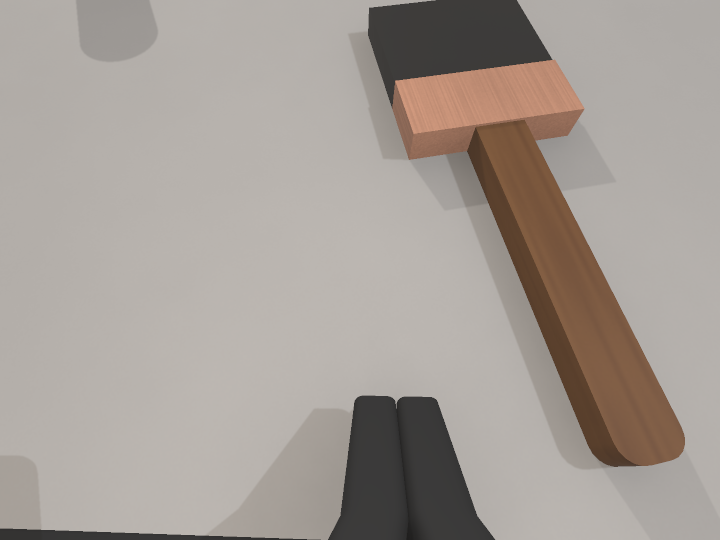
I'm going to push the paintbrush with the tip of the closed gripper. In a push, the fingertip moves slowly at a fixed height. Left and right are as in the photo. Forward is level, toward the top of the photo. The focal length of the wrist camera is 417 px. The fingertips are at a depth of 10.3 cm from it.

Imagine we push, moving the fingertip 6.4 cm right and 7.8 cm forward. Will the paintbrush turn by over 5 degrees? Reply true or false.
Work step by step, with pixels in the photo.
The push goes from (394, 429) to (579, 178).
In the photo, it goes mostly up.
The center of mass is at (491, 126). Projected to the push's height, it's at (493, 121).
The push's line passes right of the center of mass.
Pushing up, right of the center of mass, turns it counterclockwise.
Answer: true
